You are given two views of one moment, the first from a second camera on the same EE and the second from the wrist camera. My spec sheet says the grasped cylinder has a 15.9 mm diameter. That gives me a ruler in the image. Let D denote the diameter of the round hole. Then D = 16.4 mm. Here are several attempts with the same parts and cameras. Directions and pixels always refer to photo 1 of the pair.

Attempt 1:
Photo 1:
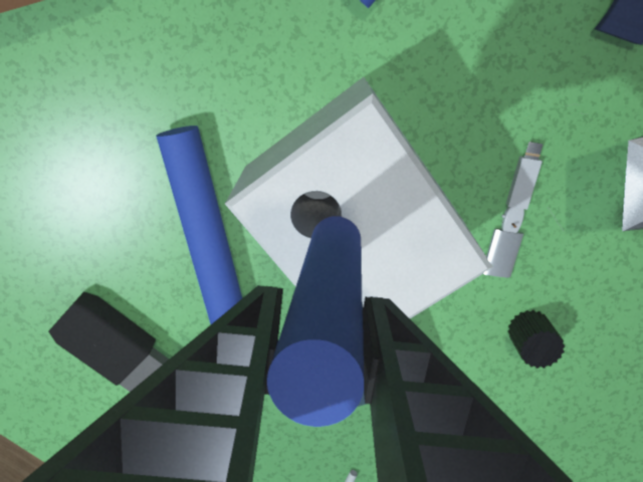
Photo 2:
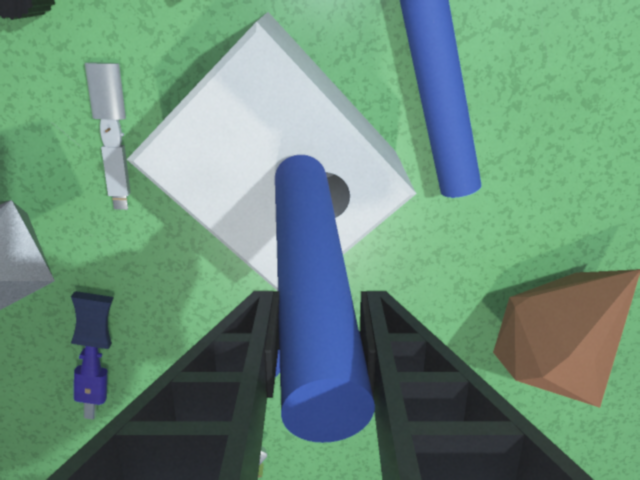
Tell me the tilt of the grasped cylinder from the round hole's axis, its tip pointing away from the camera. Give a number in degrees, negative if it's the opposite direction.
+7
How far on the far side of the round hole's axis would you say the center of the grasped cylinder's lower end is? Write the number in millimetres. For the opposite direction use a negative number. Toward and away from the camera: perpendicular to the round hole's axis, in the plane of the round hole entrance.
+7.7
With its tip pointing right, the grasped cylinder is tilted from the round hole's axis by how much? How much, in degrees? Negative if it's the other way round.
+3
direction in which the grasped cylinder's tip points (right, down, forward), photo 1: [0.06, -0.26, 0.96]
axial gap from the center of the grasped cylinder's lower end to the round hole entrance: 2.2 mm

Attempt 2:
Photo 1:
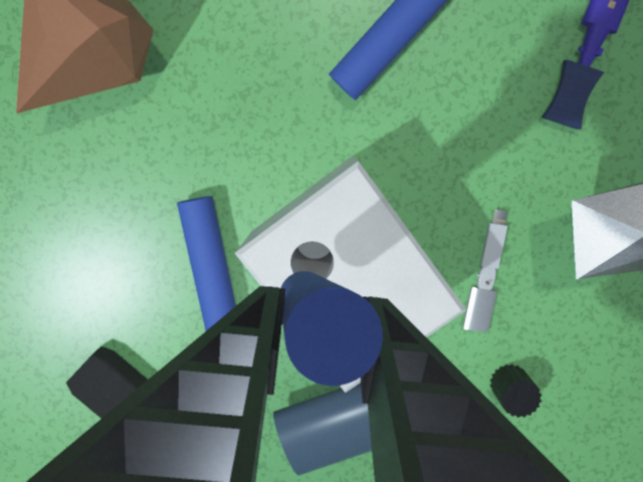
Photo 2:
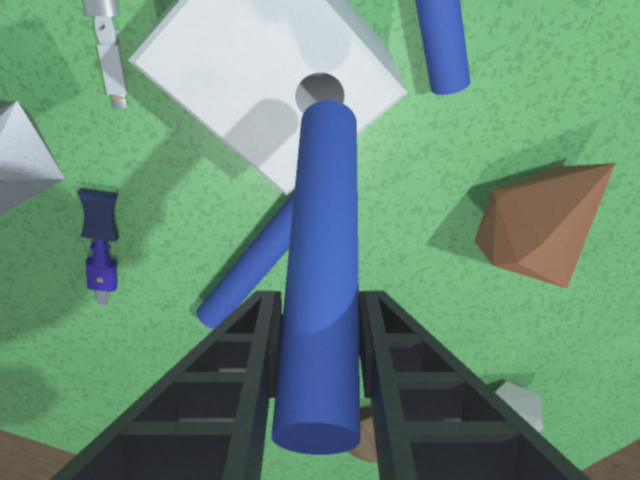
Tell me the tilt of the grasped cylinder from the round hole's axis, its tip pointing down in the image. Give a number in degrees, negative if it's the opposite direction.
+13
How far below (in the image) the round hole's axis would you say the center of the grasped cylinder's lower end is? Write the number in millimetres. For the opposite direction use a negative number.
+3.8
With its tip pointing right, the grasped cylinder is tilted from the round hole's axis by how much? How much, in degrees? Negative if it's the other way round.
-6
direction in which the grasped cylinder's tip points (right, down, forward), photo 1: [-0.09, 0.02, 1.00]
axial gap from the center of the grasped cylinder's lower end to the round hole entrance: 29.3 mm

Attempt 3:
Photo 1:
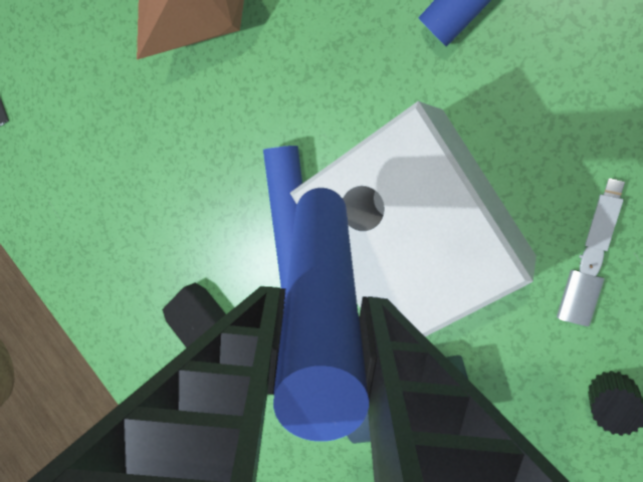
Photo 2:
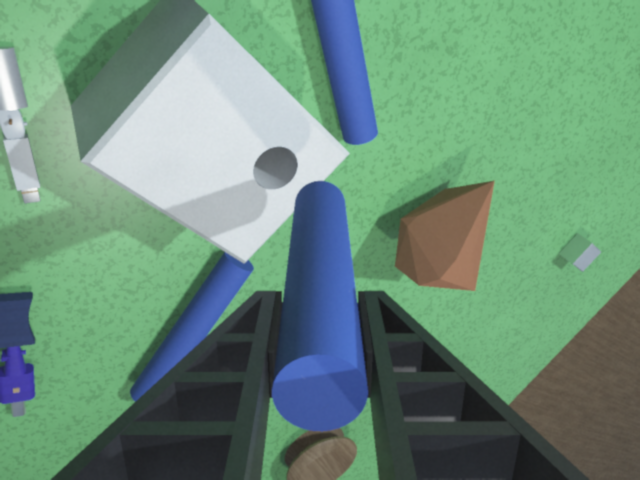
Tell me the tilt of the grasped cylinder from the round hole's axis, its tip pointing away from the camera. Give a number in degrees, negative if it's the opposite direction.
+16
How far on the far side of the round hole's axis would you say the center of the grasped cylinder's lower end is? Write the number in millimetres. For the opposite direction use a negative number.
+4.3
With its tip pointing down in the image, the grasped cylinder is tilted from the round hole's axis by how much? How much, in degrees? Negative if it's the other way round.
-21
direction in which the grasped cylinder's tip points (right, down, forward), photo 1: [0.00, -0.41, 0.91]
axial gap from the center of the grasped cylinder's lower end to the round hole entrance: 26.0 mm

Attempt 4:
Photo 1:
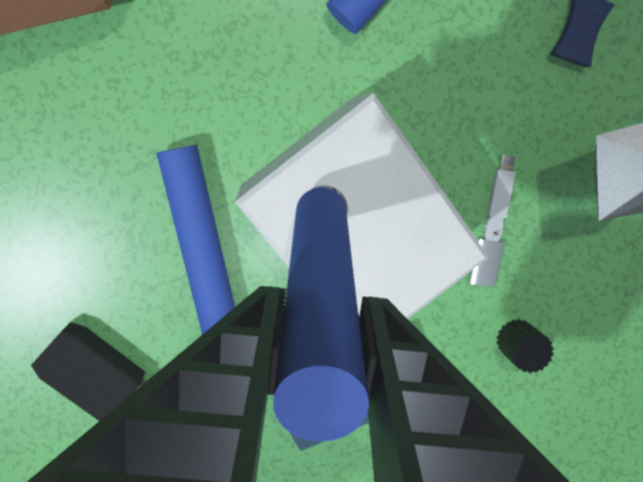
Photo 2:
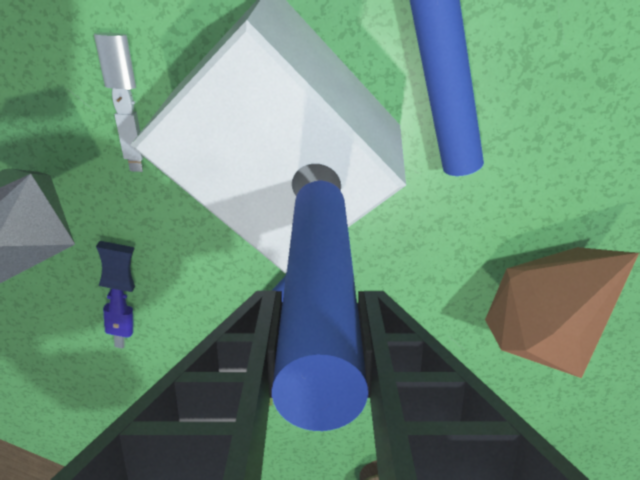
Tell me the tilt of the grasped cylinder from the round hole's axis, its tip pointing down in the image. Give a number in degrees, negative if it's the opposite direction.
-11
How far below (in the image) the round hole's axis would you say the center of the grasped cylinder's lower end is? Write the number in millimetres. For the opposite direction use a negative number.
-1.2
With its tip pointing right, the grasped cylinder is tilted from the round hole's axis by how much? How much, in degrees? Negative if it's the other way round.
+6
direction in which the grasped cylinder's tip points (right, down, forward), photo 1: [0.00, -0.41, 0.91]
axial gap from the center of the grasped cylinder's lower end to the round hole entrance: 9.9 mm
